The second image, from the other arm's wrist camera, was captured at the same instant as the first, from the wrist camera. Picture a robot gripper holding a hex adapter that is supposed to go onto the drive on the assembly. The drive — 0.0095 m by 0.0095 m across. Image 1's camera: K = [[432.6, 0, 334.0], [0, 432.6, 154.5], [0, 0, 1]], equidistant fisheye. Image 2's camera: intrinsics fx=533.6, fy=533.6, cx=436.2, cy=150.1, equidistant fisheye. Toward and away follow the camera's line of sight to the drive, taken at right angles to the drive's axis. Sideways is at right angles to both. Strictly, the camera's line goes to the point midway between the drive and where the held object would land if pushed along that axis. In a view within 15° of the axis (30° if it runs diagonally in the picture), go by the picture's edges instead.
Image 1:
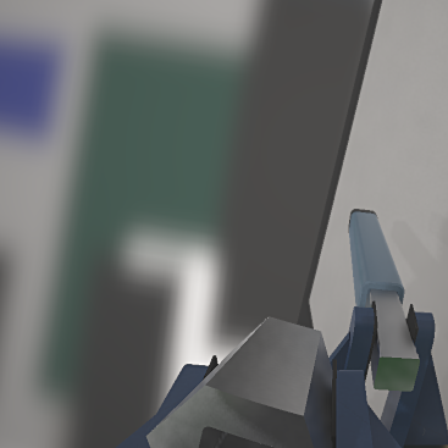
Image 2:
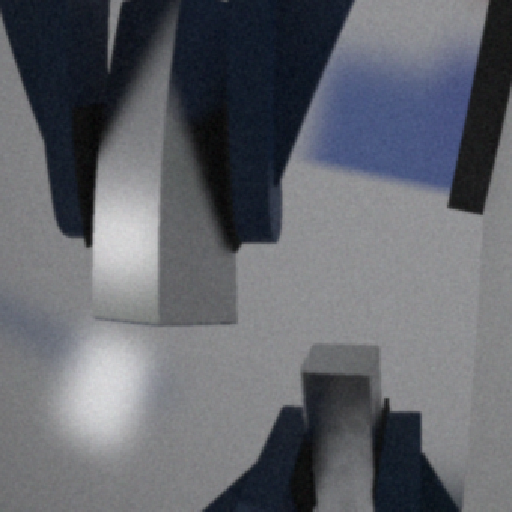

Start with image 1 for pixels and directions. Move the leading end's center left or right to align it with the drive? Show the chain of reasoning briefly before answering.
Leading end at [283, 365], drive at [396, 374]
Gap along the axis ≈ 3.2 mm
Pushed straight on, it lands at [285, 358]
Its miss has a component of 112.0 px left
Scale that way ≈ 4.42 px/mm
Offset = 112.0 / 4.42 = 25.3 mm
Answer: Right
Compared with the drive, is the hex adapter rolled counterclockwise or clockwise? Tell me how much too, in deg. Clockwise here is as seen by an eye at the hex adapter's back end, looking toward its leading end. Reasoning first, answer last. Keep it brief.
Across its leading end, its midline runs from [235, 350] to [332, 378]
Matched to the drive, that would run from [234, 357] to [333, 372]
So it's rolled about 8° clockwise
Answer: Clockwise, 8°
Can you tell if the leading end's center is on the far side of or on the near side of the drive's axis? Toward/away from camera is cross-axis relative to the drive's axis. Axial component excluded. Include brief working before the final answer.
Image 1: leading end at [283, 365], drive at [396, 374]
Image 2: leading end at [169, 319], drive at [341, 358]
Let g be the gap along the axis, d the offset away from image 1's camera, and s the offset to the right in image 1
s ≈ -25.3 mm
In image 1 it looks -6.6 mm out along the axis: 0.58 g + 0.8 d + 0.17 s = -6.6
In image 2 it looks 5.6 mm out along the axis: 0.91 g - 0.42 d - 0.02 s = 5.6
Solving: g = 3.2 mm, d = -5.2 mm
Answer: Near side
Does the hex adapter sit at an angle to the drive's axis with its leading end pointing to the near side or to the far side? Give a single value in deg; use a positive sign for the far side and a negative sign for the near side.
16
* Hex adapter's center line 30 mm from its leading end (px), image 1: [258, 419]
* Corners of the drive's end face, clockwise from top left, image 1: [379, 356], [420, 359], [412, 391], [373, 389]
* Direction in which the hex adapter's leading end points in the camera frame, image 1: [0.01, 0.19, 0.98]
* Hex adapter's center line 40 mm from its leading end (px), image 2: [181, 56]
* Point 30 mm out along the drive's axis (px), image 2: [333, 130]
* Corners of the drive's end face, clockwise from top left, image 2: [314, 342], [380, 345], [372, 375], [298, 371]
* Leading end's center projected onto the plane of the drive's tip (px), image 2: [172, 339]
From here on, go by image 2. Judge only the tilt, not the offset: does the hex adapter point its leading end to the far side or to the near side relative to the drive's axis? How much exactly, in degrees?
Near side, 16°
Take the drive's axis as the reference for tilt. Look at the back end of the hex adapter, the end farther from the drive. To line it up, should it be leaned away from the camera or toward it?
Toward it
